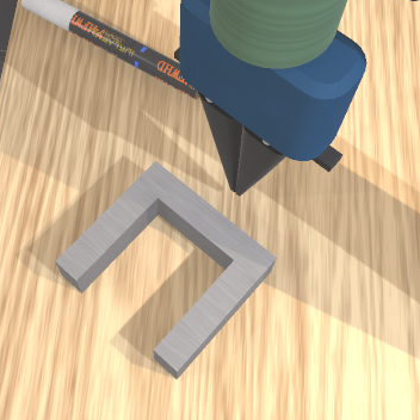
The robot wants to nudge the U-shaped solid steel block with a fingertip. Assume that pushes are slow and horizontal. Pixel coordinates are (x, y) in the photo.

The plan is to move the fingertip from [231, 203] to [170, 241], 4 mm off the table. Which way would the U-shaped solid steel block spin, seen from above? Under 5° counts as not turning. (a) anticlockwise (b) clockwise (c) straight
a
